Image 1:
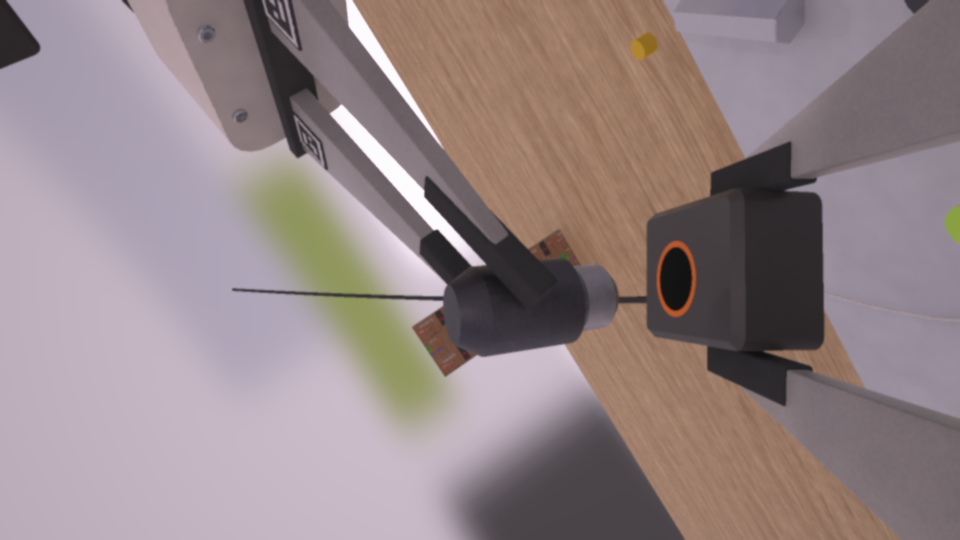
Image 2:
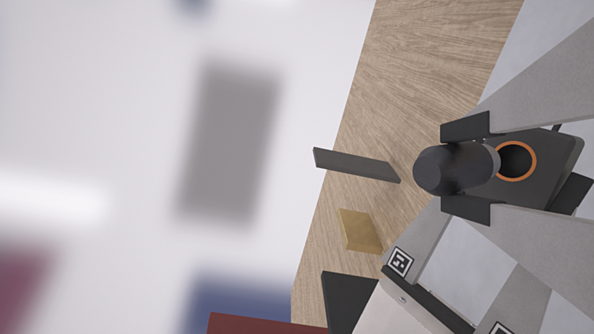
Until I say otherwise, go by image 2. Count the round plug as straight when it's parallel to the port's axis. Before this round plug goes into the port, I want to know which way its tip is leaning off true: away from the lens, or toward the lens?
Toward the lens

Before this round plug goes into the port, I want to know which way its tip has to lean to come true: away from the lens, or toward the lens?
Away from the lens

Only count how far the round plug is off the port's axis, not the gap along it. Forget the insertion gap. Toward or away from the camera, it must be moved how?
Toward the camera

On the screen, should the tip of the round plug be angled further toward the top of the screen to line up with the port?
No

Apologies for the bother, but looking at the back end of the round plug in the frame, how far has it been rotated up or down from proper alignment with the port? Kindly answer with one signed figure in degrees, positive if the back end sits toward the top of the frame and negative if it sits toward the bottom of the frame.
-7.5°

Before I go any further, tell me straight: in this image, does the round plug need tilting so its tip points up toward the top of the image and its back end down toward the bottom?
No
